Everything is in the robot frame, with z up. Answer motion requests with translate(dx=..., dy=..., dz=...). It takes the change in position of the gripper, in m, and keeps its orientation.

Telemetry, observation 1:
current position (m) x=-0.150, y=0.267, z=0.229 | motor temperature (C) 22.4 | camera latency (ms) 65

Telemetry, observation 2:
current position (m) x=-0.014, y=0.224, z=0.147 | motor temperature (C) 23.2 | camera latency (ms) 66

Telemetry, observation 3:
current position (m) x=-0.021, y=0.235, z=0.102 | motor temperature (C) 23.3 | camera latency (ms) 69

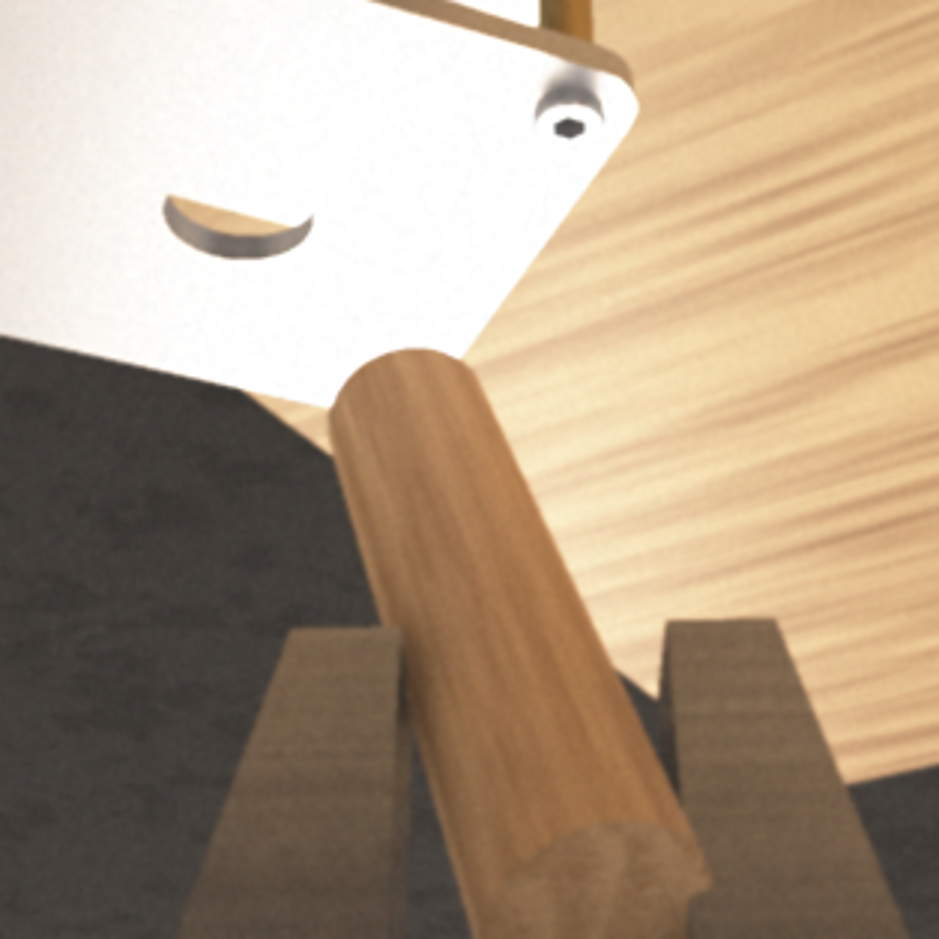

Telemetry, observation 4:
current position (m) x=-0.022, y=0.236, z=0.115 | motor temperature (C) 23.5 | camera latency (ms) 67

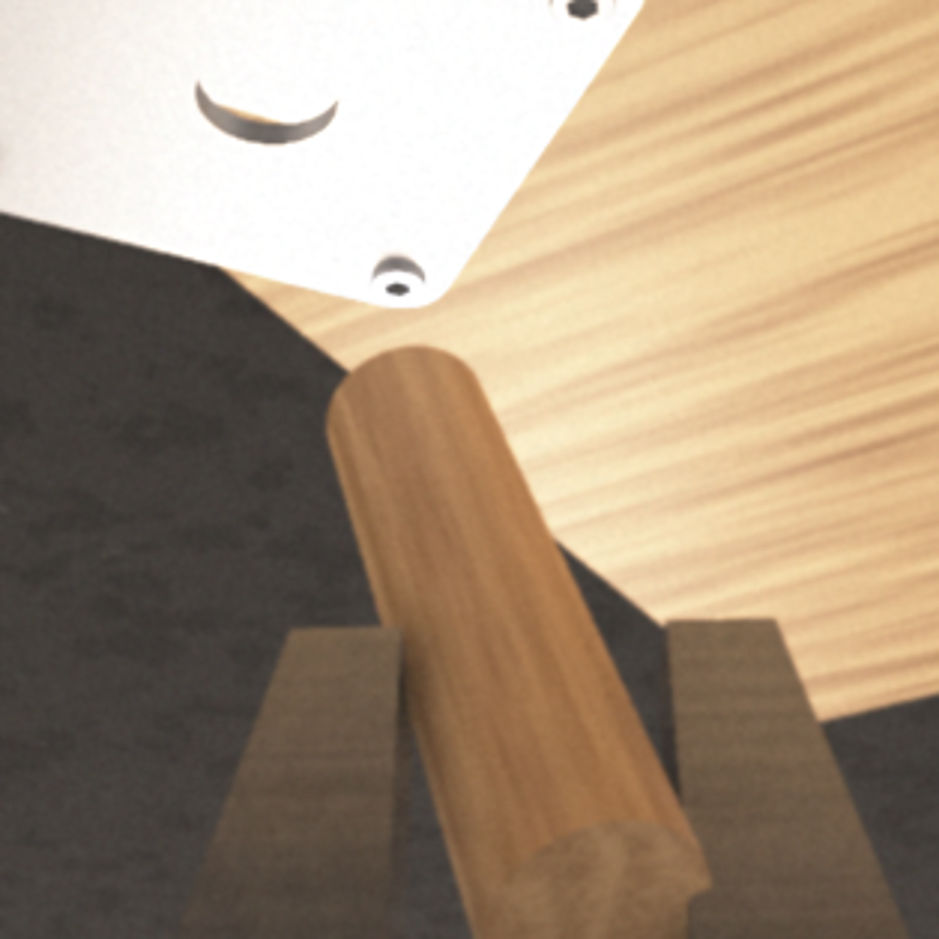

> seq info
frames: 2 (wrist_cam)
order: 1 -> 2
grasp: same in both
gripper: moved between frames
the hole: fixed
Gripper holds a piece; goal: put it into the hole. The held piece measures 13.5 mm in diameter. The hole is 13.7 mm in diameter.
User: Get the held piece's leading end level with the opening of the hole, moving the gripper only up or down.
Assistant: translate(dx=0.000, dy=0.000, dz=-0.033)
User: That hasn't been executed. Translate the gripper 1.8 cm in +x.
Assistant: translate(dx=0.018, dy=0.000, dz=0.000)
